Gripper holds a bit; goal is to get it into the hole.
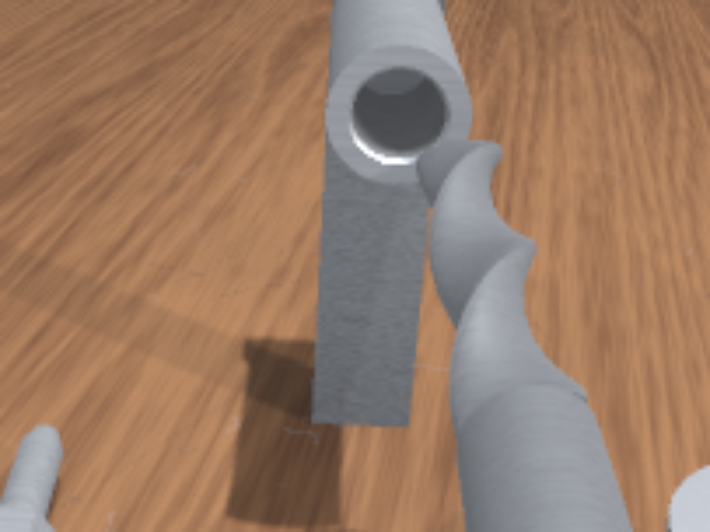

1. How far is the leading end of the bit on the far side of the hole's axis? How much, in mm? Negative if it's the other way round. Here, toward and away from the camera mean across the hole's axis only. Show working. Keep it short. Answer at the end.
Leading end at (459, 158), hole at (399, 116)
Gap along the axis ≈ 1.6 mm
Pushed straight in, it lands at (458, 154)
Its miss has a component of 48.4 px to the far side
Scale that way ≈ 7.37 px/mm
Offset = 48.4 / 7.37 = 6.6 mm
Answer: 6.6
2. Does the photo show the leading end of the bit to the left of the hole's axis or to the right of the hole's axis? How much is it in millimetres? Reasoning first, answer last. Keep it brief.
Leading end at (459, 158), hole at (399, 116)
Gap along the axis ≈ 1.6 mm
Pushed straight in, it lands at (458, 154)
Its miss has a component of 51.0 px right
Scale that way ≈ 7.82 px/mm
Offset = 51.0 / 7.82 = 6.5 mm
Answer: 6.5 mm right
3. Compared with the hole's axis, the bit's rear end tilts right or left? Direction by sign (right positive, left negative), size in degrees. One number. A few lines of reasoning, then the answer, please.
Leading end at (459, 158)
50 mm back along its center line: (508, 361)
If it were straight, that would be at (508, 361)
The difference has a component of 0.0 px right
At about 11.46 px/mm, that's 0.0 / 11.46 = 0.0 mm
Its rear end leans asin(0.0 / 50) = 0° that way
Answer: 0
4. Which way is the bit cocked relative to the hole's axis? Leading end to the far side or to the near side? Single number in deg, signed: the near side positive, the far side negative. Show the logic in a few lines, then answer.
Leading end at (459, 158)
50 mm back along its center line: (508, 361)
If it were straight, that would be at (508, 361)
The difference has a component of 0.0 px to the near side
At about 9.71 px/mm, that's 0.0 / 9.71 = 0.0 mm
Its rear end leans asin(0.0 / 50) = 0° that way
Answer: 0
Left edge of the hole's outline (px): (352, 125)
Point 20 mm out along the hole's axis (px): (406, 174)
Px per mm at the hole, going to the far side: 7.5
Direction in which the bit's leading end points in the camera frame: [0.02, -0.35, 0.93]
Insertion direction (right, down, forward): [0.02, -0.35, 0.93]
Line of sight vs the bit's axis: 21°
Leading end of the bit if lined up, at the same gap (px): (399, 120)
